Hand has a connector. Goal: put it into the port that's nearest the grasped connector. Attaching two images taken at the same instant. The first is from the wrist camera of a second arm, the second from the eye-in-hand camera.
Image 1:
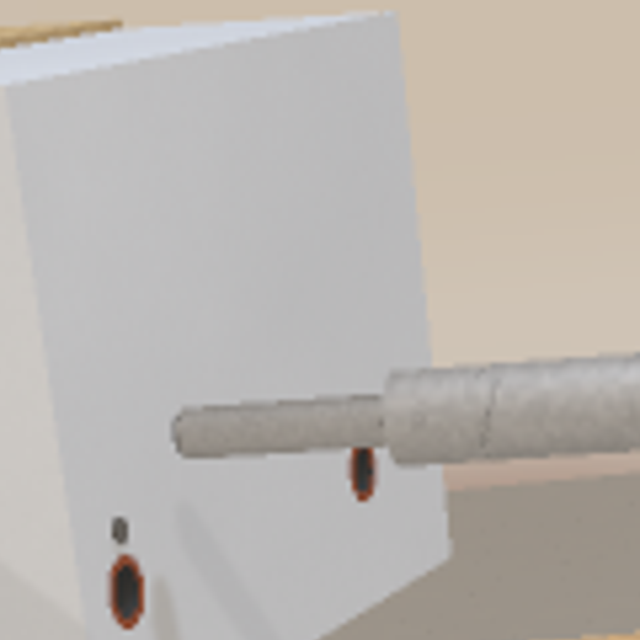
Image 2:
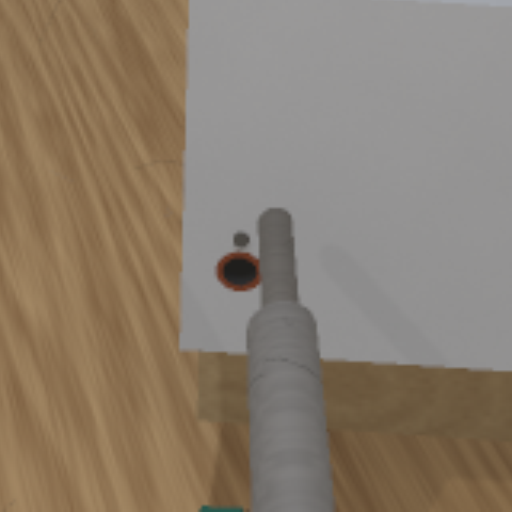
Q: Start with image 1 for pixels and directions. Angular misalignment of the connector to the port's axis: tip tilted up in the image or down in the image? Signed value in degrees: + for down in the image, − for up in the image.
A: +3.1

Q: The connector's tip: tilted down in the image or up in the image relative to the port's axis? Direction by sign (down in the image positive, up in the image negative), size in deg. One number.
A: +3.1

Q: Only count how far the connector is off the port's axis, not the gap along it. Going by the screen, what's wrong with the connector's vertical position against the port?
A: It's high

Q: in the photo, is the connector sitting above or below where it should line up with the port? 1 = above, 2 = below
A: 1

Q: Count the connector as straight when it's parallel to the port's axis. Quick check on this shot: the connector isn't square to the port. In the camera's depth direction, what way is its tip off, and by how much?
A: Toward the camera, 6.5°

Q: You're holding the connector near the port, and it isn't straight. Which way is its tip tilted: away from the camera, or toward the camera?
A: toward
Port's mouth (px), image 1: [126, 591]
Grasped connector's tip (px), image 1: [179, 434]
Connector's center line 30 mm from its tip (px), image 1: [546, 408]
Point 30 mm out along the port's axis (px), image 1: [474, 593]
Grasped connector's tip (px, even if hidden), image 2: [274, 218]
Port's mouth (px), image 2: [239, 271]
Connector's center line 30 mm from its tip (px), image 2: [287, 421]
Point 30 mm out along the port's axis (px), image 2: [207, 480]
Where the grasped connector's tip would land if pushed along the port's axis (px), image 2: [277, 194]
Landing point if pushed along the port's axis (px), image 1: [130, 435]
